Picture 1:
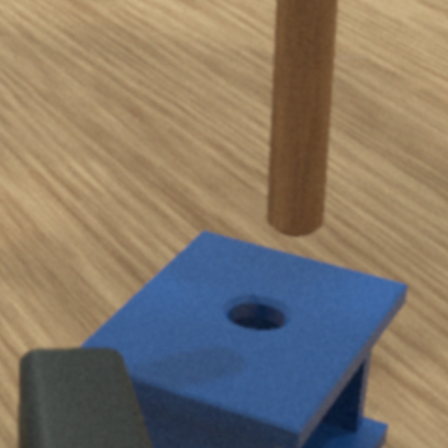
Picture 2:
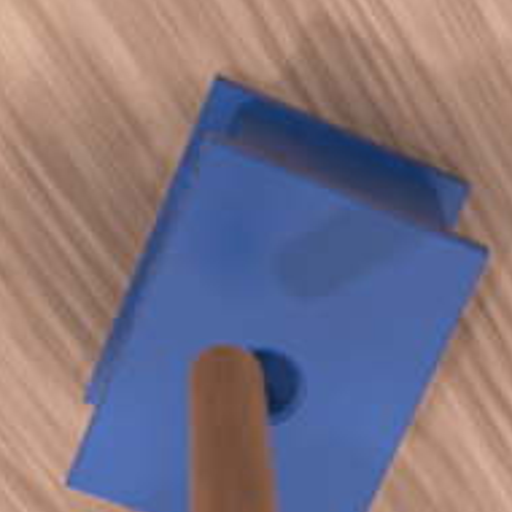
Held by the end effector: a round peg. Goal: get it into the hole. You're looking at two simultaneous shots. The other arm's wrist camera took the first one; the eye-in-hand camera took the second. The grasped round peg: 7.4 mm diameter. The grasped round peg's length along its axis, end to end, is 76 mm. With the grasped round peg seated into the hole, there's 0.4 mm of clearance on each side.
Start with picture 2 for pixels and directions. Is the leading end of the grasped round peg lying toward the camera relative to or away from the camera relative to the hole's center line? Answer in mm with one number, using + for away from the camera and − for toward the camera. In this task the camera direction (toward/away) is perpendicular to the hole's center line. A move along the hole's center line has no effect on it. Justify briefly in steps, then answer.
Picture 2: leading end at (225, 375), hole at (261, 386)
Picture 1: leading end at (294, 226), hole at (257, 312)
Let g be the gap along the axis, d the offset away from picture 2's camera, and s the offset to the right in picture 2
s ≈ -3.8 mm
In picture 2 it looks -1.1 mm out along the axis: 0.39 g + 0.92 d + 0.02 s = -1.1
In picture 1 it looks 11.8 mm out along the axis: 0.87 g + 0.49 d = 11.8
Solving: g = 18.6 mm, d = -9.0 mm
Answer: -9.0

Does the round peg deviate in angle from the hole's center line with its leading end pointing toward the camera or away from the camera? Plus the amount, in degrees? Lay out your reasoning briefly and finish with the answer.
If it were straight, the round peg would be seen about 22° from end-on
It's seen about 19° from end-on
Its rear end leans 22 - 19 = 3° toward the camera, so its leading end points away from the camera
Answer: Away, 3°
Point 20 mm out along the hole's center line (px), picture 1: (269, 186)
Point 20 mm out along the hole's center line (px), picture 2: (259, 460)
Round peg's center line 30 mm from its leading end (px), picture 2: (232, 482)
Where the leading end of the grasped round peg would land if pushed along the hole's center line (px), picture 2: (229, 311)
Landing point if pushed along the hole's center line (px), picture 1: (282, 347)

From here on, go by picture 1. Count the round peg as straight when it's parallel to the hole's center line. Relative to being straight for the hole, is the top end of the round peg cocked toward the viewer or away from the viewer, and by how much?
Toward the viewer, 4°

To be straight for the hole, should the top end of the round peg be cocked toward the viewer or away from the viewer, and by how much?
Away from the viewer, 4°

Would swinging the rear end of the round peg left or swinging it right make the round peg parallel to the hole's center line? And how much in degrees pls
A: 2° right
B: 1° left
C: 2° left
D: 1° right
A

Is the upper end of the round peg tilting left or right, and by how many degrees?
Left, 2 degrees
